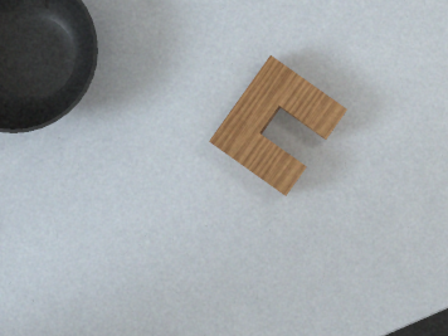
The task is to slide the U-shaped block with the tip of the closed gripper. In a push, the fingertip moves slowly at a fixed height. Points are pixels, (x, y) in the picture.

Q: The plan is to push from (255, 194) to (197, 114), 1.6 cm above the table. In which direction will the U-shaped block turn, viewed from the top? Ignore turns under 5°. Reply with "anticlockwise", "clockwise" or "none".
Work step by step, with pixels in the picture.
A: In the picture, it goes mostly up.
The center of mass is at (275, 123).
The push's line passes left of the center of mass.
Pushing up, left of the center of mass, turns it clockwise.
Answer: clockwise
